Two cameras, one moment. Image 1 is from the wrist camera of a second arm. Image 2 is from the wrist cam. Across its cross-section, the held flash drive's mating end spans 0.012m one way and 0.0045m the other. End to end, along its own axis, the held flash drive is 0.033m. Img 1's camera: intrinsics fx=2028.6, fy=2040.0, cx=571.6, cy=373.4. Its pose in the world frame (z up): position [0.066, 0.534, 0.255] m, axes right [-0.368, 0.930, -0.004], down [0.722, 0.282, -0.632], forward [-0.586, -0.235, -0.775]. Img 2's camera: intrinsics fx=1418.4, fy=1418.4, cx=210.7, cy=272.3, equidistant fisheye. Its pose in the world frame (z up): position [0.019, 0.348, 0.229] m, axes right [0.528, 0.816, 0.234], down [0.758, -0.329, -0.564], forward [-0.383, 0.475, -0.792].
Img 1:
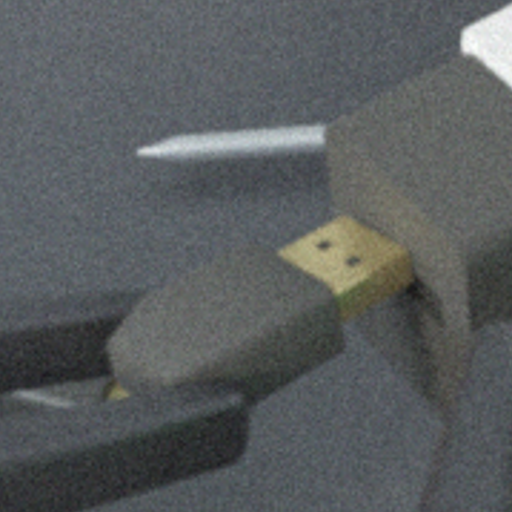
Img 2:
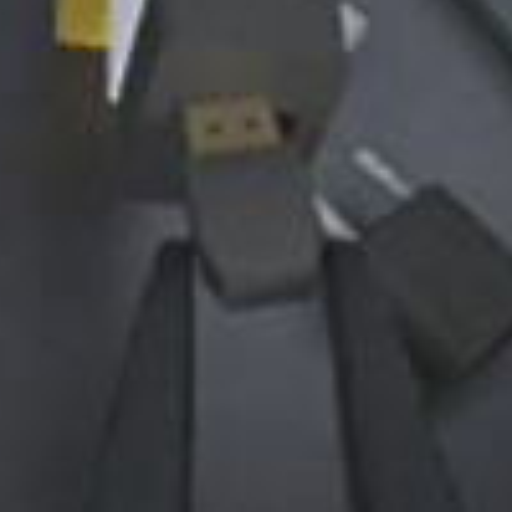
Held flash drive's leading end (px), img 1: (379, 247)
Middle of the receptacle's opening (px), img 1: (411, 283)
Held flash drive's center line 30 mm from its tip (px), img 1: (168, 368)
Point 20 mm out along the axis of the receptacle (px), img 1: (267, 366)
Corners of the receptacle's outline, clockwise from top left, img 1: (379, 236), (442, 300), (444, 329), (382, 266)
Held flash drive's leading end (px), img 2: (225, 110)
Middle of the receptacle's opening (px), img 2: (252, 121)
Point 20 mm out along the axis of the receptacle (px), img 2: (262, 231)
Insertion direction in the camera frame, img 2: [-0.05, -0.82, 0.57]
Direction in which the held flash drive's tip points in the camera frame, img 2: [-0.17, -0.76, 0.63]
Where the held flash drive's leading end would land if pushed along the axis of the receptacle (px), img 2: (225, 105)
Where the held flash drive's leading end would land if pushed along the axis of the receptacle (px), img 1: (386, 244)
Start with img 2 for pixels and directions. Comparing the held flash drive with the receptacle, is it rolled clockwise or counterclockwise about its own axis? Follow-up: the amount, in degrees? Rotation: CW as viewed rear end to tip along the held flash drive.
Counterclockwise, 14 deg
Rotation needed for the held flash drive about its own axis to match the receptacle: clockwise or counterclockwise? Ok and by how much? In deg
Clockwise, 14 deg
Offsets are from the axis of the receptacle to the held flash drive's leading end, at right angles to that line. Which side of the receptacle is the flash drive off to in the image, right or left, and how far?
Left, 3.8 mm
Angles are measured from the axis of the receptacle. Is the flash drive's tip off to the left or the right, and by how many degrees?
The left, 7°
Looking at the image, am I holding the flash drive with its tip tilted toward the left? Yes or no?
Yes
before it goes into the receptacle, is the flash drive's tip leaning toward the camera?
no
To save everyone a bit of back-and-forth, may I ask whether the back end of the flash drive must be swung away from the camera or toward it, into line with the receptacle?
Away
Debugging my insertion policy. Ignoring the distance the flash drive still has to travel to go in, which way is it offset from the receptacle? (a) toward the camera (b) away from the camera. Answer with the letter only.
a
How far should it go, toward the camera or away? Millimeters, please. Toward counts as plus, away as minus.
-4.0 mm
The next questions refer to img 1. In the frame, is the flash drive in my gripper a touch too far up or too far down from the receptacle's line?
up
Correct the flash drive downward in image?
Yes
